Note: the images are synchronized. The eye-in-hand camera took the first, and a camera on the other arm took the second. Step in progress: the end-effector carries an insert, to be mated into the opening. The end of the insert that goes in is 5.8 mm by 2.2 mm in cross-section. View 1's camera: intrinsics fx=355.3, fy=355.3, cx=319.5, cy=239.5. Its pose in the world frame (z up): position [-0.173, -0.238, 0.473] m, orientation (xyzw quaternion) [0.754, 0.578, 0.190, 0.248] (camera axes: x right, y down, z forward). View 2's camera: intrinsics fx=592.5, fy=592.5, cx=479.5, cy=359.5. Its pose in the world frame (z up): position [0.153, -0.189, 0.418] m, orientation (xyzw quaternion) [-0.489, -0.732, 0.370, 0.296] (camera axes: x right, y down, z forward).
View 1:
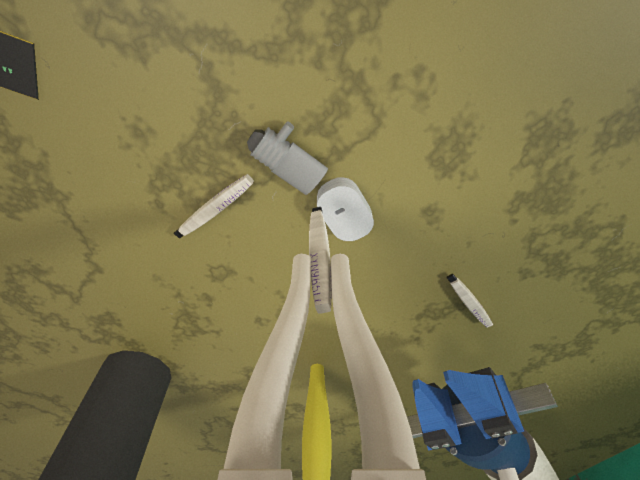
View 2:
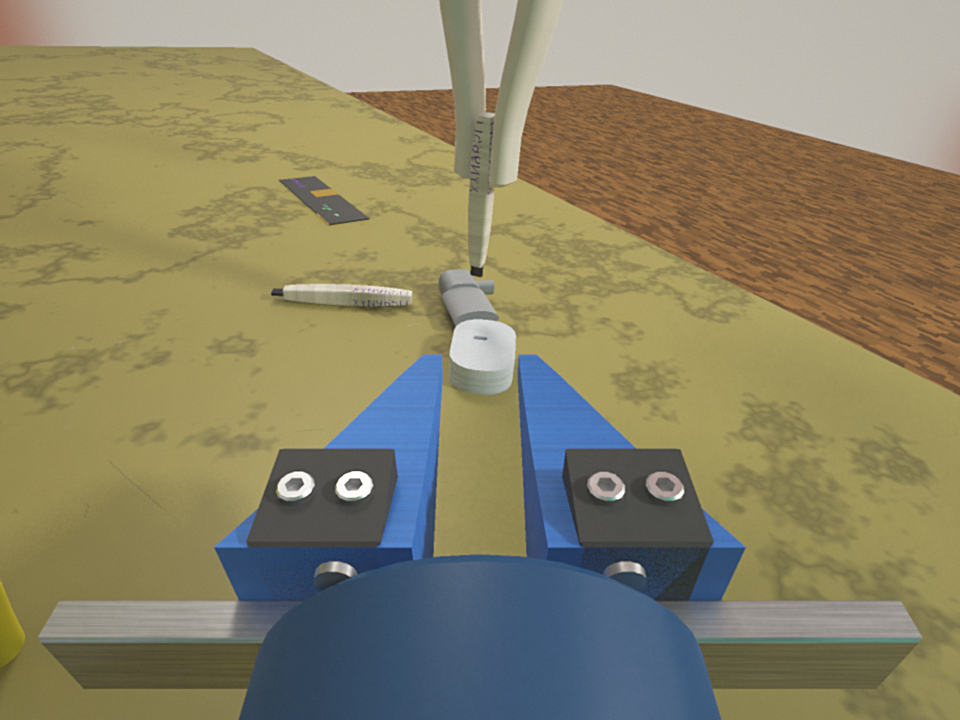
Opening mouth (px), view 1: (339, 211)
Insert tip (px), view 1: (316, 208)
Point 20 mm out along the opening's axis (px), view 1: (341, 229)
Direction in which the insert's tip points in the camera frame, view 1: [-0.04, -0.66, 0.75]
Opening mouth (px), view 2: (479, 337)
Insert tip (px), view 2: (476, 275)
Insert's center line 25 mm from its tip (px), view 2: (479, 223)
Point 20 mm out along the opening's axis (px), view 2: (483, 296)
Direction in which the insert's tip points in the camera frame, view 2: [-0.06, 0.78, 0.62]
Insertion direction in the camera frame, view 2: [-0.07, 0.83, 0.55]
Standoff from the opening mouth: 20 mm
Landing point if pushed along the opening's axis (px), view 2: (473, 315)
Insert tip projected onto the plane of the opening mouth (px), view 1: (317, 191)
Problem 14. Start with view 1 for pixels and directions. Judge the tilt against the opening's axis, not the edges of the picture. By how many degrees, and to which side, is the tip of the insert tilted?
2° to the left
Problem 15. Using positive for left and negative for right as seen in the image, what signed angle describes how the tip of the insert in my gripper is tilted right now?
2°
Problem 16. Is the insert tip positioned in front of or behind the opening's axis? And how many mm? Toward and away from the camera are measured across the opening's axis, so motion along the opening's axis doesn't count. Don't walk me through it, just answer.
15 mm in front
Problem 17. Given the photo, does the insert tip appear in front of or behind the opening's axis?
In front
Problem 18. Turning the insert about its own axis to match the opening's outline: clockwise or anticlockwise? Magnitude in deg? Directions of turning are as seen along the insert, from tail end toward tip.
16 degrees anticlockwise
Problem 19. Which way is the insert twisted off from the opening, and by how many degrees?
Clockwise, 16°
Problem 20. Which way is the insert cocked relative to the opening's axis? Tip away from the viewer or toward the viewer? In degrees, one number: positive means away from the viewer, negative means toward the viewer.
-5
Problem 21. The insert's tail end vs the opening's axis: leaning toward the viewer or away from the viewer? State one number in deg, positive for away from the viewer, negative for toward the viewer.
5
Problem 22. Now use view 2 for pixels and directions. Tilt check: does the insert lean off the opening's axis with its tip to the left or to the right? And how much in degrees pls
1 degree right
